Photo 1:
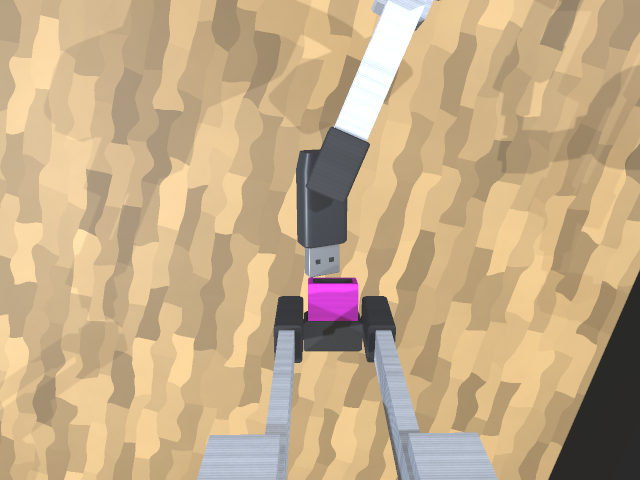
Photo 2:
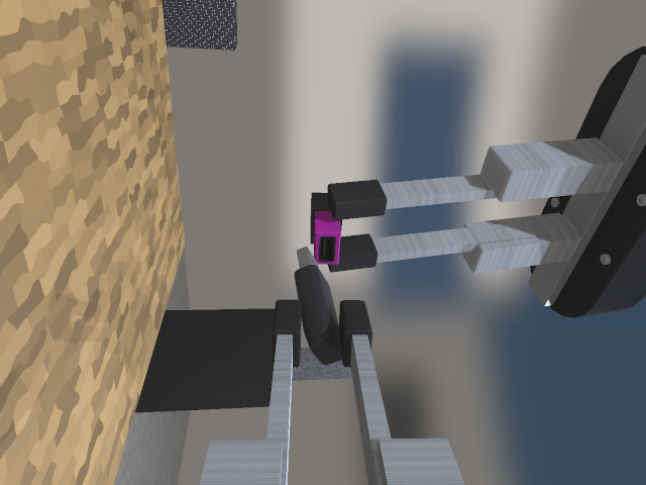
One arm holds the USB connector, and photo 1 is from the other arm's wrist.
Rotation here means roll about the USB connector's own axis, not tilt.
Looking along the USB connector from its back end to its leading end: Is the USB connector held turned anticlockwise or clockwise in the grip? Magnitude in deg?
Anticlockwise, 24 degrees
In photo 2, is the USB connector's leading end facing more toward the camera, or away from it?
Away
